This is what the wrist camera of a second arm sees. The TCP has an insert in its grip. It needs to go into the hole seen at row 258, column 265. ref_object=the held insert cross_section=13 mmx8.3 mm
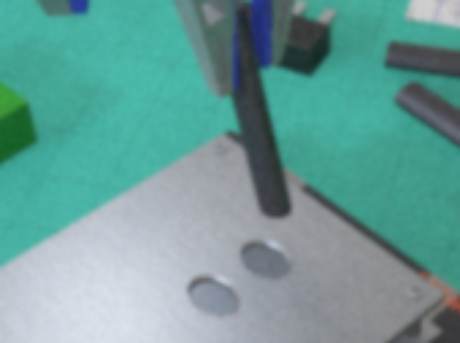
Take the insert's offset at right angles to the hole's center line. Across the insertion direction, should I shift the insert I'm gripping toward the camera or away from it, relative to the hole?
I should shift it toward the camera.

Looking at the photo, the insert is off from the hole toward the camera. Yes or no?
No

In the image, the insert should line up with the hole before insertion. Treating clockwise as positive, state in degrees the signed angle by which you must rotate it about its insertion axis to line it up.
-19°

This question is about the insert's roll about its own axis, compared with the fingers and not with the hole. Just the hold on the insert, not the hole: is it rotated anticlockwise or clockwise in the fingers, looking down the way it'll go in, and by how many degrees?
Clockwise, 23°

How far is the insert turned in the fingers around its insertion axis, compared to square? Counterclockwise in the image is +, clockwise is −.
-23°

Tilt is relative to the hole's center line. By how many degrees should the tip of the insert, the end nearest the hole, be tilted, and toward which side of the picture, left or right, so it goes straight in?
10° to the left

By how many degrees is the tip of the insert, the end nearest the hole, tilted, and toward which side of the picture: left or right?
10° to the right

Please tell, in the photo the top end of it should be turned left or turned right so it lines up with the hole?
right

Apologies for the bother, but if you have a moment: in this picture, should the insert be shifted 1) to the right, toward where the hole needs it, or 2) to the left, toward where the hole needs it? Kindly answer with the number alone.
2

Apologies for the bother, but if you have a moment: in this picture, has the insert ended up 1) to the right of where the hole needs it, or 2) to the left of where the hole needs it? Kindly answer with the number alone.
1

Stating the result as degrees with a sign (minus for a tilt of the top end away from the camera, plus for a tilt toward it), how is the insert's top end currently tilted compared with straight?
-16°

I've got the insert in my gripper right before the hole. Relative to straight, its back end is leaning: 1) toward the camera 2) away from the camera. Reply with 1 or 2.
2
